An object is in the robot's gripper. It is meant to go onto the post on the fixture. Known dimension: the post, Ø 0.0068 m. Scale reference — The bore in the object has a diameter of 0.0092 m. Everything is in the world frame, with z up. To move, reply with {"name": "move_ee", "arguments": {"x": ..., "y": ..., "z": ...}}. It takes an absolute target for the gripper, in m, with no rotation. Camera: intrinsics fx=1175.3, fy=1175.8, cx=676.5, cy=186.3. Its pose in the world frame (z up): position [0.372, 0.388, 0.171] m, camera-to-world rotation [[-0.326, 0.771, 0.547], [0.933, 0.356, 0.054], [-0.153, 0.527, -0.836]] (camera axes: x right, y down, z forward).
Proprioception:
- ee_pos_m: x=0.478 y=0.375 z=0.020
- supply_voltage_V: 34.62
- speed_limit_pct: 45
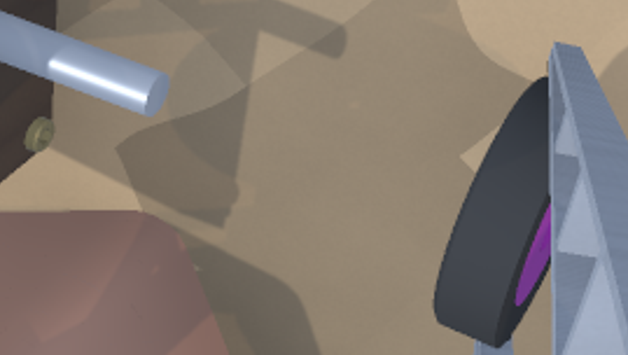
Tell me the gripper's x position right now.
0.478 m
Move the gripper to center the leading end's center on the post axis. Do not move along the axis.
{"name": "move_ee", "arguments": {"x": 0.480, "y": 0.375, "z": 0.023}}
